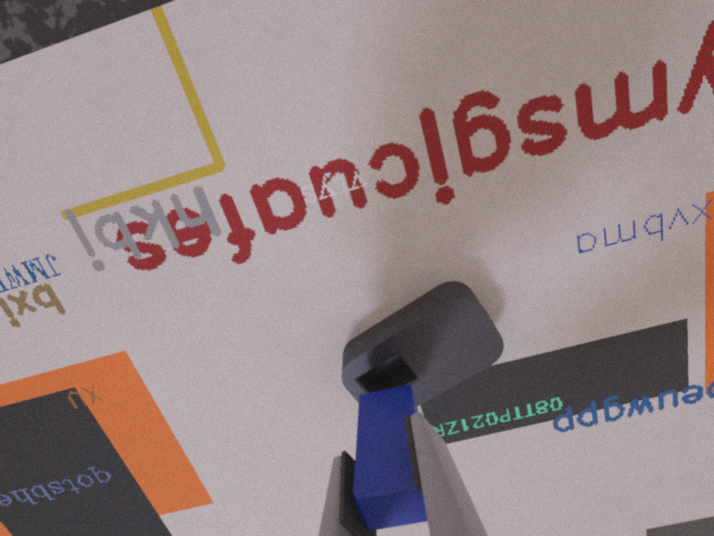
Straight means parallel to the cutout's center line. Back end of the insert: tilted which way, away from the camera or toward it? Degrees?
Toward the camera, 4.4°
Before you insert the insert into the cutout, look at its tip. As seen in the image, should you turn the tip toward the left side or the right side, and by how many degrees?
The left side, 2.0 degrees
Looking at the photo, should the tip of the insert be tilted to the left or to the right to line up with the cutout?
To the left.
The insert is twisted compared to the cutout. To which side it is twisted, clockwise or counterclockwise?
Clockwise
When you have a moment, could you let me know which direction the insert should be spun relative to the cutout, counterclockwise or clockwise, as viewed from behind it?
Counterclockwise
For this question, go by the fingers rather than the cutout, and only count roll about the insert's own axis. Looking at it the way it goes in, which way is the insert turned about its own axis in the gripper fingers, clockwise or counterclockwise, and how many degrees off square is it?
20.4° clockwise
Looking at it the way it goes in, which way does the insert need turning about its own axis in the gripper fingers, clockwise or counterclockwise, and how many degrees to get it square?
20.4° counterclockwise
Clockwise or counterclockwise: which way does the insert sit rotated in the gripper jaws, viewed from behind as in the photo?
Clockwise
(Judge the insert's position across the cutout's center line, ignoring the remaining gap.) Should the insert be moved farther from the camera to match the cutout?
No
